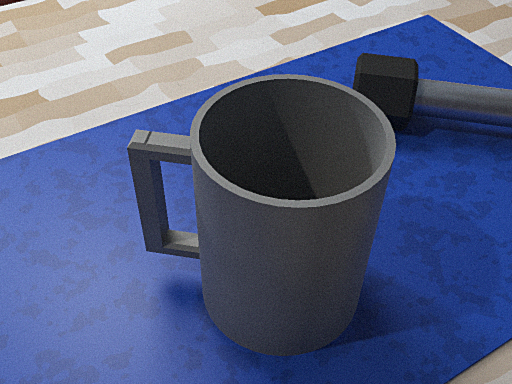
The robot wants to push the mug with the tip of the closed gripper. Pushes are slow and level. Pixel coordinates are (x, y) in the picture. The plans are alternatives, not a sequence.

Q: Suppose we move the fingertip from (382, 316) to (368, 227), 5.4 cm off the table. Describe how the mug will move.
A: It slides, and turns counterclockwise by about 20° (seen from above).

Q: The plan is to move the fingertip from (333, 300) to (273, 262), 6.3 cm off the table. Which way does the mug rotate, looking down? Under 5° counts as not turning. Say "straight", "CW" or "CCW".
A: CW

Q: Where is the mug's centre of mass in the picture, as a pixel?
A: (271, 227)

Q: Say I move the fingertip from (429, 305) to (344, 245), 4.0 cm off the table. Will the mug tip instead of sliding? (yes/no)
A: no

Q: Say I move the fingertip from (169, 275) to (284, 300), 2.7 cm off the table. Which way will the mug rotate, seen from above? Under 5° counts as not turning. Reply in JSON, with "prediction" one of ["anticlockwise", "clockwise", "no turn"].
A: {"prediction": "anticlockwise"}

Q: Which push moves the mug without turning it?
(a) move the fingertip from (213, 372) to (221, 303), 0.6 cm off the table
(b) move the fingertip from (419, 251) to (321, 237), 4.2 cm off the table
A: (b)
